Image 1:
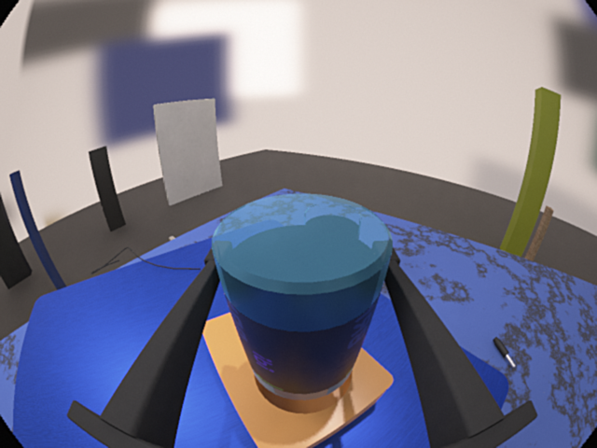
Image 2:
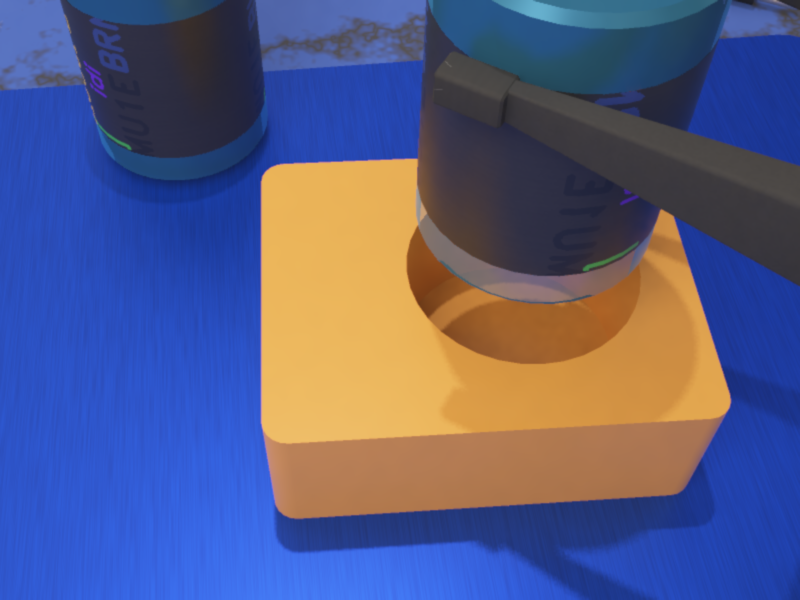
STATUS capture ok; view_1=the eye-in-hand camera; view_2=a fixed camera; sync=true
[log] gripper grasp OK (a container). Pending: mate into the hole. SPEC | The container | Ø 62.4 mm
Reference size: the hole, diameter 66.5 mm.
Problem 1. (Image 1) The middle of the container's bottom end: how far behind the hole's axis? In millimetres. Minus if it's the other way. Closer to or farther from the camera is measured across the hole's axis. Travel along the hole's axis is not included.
0.0
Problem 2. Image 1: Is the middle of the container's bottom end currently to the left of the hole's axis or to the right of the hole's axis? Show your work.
Leading end at (302, 353), hole at (303, 368)
Gap along the axis ≈ 22.8 mm
Pushed straight in, it lands at (302, 368)
Its miss has a component of 0.9 px to the left
Scale that way ≈ 1.49 px/mm
Offset = 0.9 / 1.49 = 0.6 mm
Answer: Left
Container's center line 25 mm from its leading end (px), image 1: (302, 330)
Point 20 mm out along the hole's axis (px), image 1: (303, 355)
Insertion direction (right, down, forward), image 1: [0.00, 0.89, 0.46]
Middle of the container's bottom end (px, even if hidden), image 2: (532, 214)
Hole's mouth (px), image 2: (523, 265)
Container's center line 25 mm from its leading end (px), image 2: (545, 146)
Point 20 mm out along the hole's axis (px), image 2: (532, 219)
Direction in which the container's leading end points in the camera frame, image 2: [-0.02, 0.60, 0.80]
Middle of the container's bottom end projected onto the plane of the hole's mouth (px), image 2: (522, 267)
